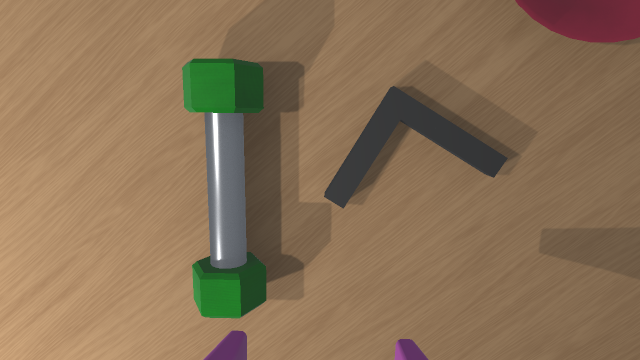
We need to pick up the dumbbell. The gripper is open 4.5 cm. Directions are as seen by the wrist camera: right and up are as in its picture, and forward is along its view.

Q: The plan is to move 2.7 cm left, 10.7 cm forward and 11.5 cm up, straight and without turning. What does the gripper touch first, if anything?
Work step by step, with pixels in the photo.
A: Path of the gripper's tip: (320, 353) to (273, 73)
Height above the table: 16.3 cm to 3.8 cm
After 15.2 cm, a finger hits the dumbbell at (234, 69).
Answer: The dumbbell
